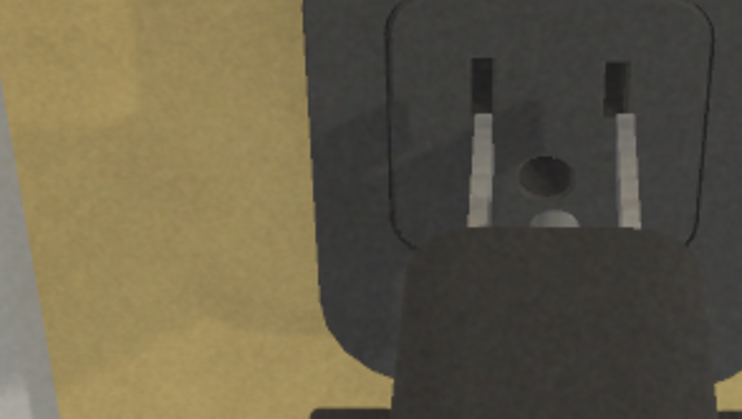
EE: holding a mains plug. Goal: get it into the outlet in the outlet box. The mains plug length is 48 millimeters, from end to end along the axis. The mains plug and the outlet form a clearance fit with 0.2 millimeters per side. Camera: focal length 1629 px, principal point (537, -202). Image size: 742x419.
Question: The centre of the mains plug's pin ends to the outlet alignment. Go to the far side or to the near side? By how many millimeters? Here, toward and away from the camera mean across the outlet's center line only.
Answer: far side, 1 mm
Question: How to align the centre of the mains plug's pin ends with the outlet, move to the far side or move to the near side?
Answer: far side
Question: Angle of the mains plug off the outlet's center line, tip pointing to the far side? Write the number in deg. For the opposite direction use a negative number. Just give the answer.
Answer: -2.1
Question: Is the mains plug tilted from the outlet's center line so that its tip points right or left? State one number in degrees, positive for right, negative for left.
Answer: 0.0
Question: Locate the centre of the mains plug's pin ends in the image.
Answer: (554, 178)
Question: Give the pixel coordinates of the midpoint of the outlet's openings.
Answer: (546, 132)
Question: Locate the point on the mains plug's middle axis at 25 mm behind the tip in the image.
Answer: (553, 404)
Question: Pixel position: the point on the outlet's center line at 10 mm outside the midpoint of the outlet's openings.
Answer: (546, 205)
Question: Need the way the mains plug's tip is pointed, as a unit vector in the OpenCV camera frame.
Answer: [0.01, -0.51, 0.86]
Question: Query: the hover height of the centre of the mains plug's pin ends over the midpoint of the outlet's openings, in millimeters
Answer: 7 mm
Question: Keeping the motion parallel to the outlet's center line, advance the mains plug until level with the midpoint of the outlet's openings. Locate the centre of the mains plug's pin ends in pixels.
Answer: (554, 125)
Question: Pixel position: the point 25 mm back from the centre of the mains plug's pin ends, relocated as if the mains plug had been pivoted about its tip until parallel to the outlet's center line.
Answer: (553, 396)
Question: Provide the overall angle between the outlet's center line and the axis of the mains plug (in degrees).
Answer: 2.1 degrees
